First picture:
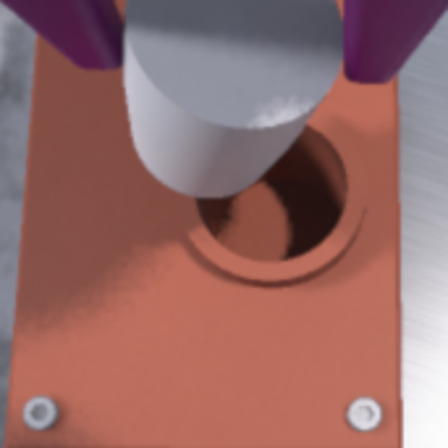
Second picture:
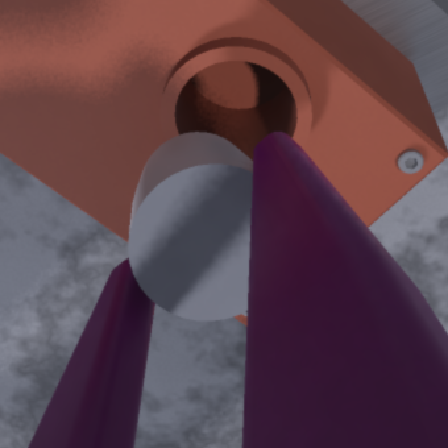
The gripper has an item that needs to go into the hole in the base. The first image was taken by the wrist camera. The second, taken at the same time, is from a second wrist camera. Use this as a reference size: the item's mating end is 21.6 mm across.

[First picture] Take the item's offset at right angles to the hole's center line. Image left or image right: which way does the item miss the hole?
Image left

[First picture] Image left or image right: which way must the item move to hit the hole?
Image right

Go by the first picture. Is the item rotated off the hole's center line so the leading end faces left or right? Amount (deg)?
16° left

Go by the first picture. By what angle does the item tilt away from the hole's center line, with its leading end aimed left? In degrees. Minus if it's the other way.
16

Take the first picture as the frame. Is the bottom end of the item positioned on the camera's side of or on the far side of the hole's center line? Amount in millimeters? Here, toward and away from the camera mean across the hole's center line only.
4 mm to the far side

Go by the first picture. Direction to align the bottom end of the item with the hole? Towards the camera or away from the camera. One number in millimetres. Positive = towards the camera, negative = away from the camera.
4
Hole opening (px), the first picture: (271, 188)
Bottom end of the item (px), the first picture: (204, 130)
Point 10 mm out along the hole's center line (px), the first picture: (266, 161)
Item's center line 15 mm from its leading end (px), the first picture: (222, 73)
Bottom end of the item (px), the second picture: (196, 185)
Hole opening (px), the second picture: (236, 116)
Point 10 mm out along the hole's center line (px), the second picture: (234, 143)
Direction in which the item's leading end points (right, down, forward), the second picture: [-0.16, -0.19, 0.97]
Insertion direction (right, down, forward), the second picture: [0.00, -0.41, 0.91]
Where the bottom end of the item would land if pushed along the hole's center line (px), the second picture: (202, 138)
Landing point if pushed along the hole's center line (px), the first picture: (220, 177)

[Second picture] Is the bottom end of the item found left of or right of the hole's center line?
Left

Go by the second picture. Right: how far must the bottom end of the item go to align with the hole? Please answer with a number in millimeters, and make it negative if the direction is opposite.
6
